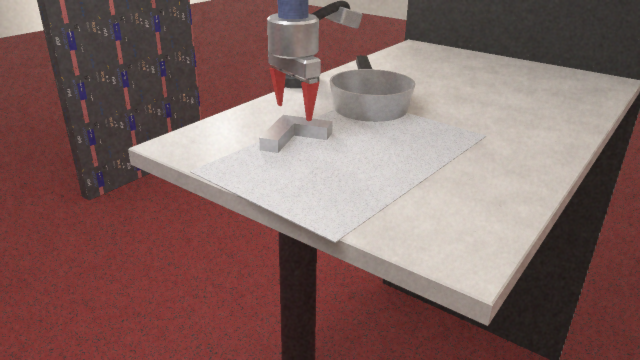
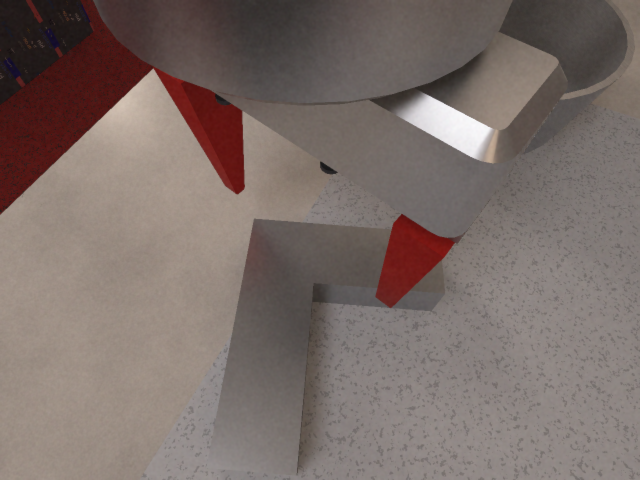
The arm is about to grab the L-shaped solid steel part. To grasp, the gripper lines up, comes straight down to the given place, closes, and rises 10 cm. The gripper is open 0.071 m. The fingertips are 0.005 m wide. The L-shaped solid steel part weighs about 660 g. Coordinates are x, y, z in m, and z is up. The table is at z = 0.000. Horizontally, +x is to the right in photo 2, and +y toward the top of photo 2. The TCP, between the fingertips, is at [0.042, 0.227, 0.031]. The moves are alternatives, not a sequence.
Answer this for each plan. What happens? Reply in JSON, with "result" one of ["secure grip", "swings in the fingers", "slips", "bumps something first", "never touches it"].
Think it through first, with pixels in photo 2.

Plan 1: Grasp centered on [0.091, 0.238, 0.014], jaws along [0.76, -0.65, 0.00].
Open fingertips: [352, 197] and [485, 288]
Their height above the table: 0.014 m
Way in: clear.
The fingers overlap it by 0.006 m from their tips.
They meet a corner or a slope.
That's too steep for friction to hold.
Answer: {"result": "slips"}

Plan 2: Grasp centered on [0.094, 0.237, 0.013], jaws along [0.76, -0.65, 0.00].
Open fingertips: [357, 200] and [490, 291]
Their height above the table: 0.013 m
Way in: clear.
The fingers overlap it by 0.007 m from their tips.
They meet a corner or a slope.
That's too steep for friction to hold.
Answer: {"result": "slips"}
